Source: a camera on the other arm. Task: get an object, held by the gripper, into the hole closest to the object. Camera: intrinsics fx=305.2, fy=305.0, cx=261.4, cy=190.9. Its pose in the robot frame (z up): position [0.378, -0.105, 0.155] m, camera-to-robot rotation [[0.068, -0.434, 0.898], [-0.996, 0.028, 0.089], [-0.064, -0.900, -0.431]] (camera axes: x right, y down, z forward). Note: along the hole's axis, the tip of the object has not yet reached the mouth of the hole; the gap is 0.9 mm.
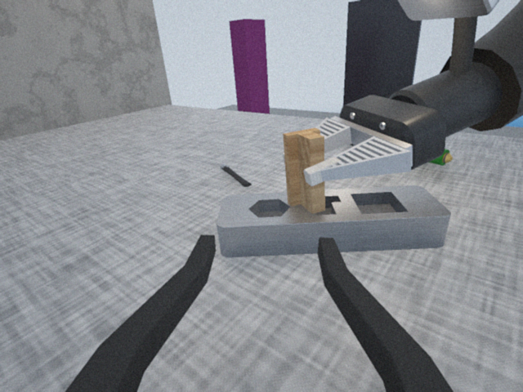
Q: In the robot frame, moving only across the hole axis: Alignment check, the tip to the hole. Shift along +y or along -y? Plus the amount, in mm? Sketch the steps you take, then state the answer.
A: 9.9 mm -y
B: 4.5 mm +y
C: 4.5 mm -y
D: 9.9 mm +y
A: Move right ≈ 9.7 mm, along [-0.10, -1.00, 0.00]
Move to the far side ≈ 2.1 mm, along [1.00, -0.10, 0.00]
y: 9.7 × -1.0 + 2.1 × -0.1 = -9.9 mm
Final answer: A
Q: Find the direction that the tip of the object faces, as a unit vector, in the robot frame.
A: [-0.02, -0.03, -1.00]
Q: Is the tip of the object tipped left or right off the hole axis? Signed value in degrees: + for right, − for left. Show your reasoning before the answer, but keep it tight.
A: Tip at (310, 205)
50 mm back along its center line: (307, 141)
If it were straight, that would be at (310, 141)
The difference has a component of 2.6 px left
At about 1.46 px/mm, that's 2.6 / 1.46 = 1.8 mm
Its rear end leans asin(1.8 / 50) = 2° that way, so its tip points right
Final answer: +2
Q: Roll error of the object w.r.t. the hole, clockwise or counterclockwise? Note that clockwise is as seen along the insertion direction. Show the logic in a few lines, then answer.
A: Across its tip, its midline runs from (294, 209) to (324, 201)
Matched to the hole, that would run from (293, 206) to (327, 203)
So it's rolled about 21° counterclockwise
Final answer: Counterclockwise
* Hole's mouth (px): (323, 205)
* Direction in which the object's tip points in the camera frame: [0.10, 0.91, 0.41]
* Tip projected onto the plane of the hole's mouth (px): (310, 206)
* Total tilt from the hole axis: 2°
